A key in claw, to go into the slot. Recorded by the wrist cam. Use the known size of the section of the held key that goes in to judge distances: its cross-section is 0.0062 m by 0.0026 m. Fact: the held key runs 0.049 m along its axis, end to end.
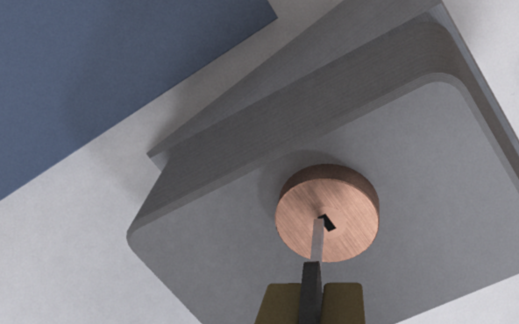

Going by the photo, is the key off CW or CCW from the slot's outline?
It's off 28° CW.
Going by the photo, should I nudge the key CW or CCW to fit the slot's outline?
Nudge it 28° CCW.
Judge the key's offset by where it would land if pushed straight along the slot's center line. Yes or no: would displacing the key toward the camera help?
No
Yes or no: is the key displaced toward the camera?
Yes
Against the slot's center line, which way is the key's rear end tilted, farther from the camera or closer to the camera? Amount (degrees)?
Closer, 2 degrees
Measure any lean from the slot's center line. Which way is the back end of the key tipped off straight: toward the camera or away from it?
The back end is tipped toward the camera.
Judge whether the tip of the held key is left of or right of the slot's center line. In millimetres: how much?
Left, 2 mm
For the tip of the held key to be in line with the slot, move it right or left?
Right
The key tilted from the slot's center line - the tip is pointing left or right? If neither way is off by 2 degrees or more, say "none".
Left
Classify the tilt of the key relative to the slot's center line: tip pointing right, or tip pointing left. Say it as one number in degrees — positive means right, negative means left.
-3
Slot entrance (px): [326, 222]
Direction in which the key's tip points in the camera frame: [-0.04, -0.40, 0.92]
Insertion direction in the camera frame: [0.01, -0.43, 0.90]
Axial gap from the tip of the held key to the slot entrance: 2 mm
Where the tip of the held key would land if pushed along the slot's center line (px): [319, 217]
